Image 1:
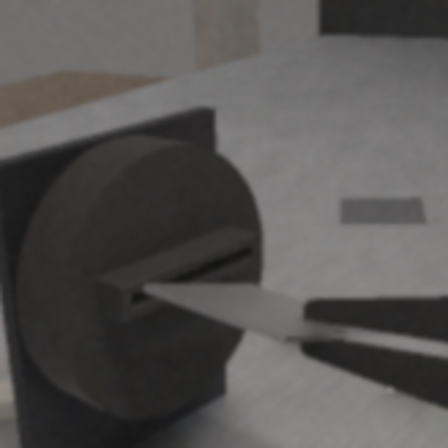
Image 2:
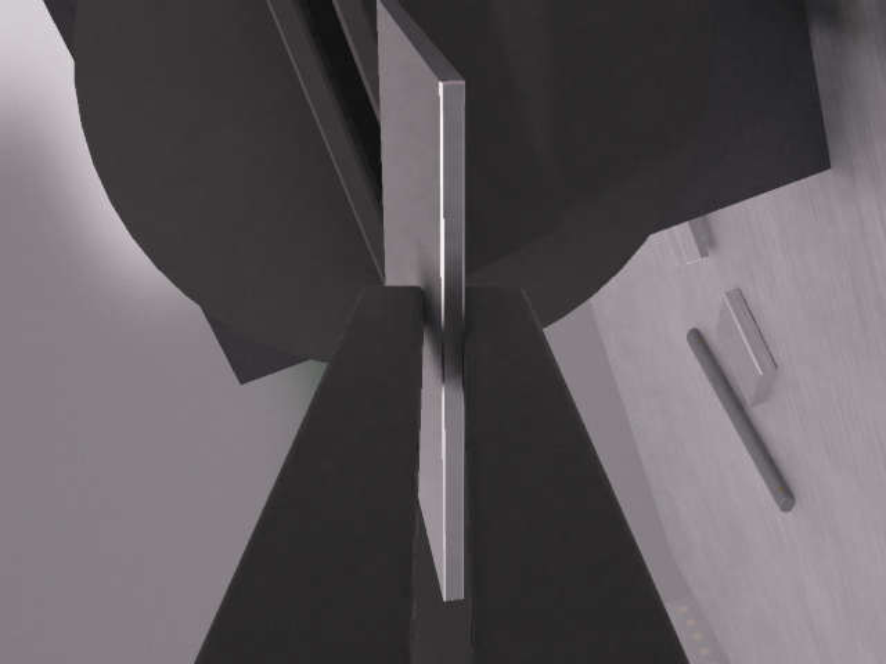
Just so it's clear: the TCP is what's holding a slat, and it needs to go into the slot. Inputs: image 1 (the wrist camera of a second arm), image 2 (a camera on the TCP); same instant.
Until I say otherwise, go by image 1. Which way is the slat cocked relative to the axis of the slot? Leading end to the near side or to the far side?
Near side

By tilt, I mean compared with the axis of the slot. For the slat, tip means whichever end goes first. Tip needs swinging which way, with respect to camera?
Away from the camera.

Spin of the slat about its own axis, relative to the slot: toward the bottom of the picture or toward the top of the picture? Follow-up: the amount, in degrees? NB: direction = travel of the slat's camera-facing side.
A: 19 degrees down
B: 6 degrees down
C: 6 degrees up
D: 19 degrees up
D

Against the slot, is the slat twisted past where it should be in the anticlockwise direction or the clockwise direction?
clockwise

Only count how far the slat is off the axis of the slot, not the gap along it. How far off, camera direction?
5.3 mm too close to the camera.

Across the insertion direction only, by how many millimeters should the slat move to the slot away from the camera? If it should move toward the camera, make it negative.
+5.3 mm

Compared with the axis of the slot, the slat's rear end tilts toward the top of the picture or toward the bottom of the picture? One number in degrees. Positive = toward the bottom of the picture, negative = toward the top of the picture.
1

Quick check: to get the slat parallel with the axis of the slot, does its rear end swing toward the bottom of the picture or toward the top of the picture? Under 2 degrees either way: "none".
none

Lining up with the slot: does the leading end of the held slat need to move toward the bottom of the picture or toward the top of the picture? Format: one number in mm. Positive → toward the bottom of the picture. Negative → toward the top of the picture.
-3.2

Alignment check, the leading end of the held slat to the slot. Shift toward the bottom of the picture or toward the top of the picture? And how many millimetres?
Up, 3.2 mm

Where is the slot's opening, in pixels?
[195, 275]

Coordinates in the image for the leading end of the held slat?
[201, 287]

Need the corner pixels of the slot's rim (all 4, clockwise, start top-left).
[131, 295], [251, 245], [252, 257], [133, 308]

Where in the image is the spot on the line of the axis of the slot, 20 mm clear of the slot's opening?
[239, 289]

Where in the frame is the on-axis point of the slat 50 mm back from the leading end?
[326, 331]

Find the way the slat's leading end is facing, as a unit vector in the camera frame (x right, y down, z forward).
[-0.71, -0.25, 0.66]

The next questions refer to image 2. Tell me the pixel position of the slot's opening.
[369, 141]

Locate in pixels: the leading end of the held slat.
[390, 199]

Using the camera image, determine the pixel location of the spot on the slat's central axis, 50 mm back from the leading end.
[446, 352]

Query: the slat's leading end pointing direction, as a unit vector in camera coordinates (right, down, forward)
[-0.16, -0.42, 0.90]

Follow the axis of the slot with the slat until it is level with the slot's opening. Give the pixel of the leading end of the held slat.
[385, 179]

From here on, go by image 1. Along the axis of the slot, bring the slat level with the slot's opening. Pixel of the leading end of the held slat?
[182, 281]

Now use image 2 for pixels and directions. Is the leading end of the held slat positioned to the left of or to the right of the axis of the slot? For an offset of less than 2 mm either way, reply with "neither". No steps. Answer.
neither

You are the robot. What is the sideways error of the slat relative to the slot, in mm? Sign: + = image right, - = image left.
+0.9 mm

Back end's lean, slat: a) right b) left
a

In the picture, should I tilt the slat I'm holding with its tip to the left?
No
